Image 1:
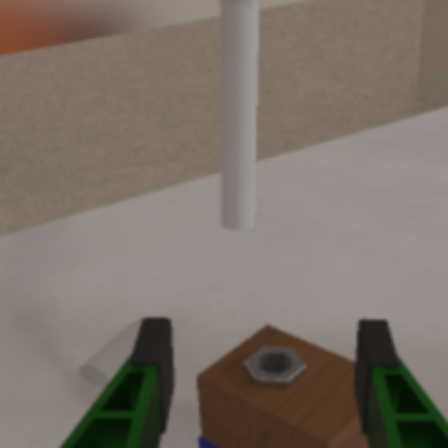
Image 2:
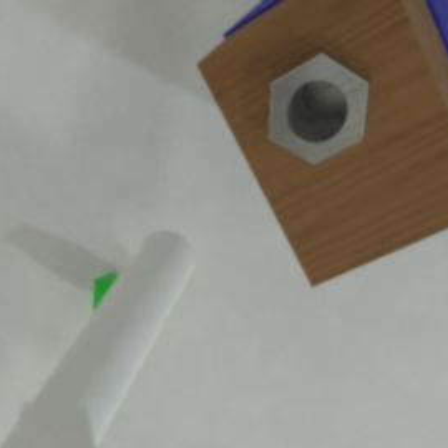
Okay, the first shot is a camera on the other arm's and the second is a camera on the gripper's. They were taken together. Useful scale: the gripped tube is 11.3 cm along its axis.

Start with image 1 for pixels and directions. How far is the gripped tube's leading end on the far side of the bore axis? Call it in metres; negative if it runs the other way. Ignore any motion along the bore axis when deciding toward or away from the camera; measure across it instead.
-0.0138
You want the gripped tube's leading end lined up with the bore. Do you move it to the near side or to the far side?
Far side
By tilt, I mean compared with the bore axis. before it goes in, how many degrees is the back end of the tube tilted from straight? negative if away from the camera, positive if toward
-2°
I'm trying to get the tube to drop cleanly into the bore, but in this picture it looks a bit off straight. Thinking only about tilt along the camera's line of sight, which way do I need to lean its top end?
Toward the camera
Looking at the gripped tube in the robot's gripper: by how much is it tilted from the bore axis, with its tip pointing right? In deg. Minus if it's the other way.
-3
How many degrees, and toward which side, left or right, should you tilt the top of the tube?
3 degrees, left
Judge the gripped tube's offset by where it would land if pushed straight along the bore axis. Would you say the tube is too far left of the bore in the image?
Yes
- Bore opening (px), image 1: (274, 362)
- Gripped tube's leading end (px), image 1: (237, 223)
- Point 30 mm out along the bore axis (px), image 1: (273, 294)
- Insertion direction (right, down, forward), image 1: [0.03, 0.85, 0.53]
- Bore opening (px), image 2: (316, 112)
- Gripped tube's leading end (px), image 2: (166, 258)
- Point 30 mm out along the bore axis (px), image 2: (291, 152)
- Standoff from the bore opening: 0.0653 m
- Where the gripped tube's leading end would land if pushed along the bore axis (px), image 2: (246, 151)
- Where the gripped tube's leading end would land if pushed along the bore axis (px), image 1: (244, 386)
